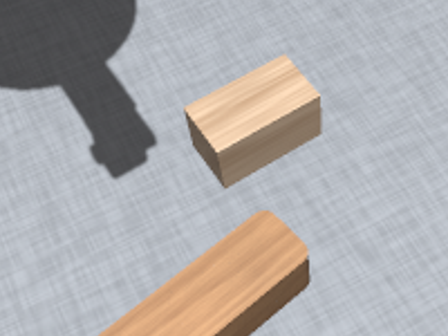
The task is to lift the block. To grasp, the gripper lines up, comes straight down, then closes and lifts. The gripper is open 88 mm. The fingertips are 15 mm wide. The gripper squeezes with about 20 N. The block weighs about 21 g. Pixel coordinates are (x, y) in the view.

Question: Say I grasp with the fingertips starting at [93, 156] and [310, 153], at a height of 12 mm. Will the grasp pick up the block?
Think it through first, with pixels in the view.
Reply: Way in: clear.
The fingers overlap it by 16 mm from their tips.
They meet a corner or a slope.
That's too steep for friction to hold.
Answer: No
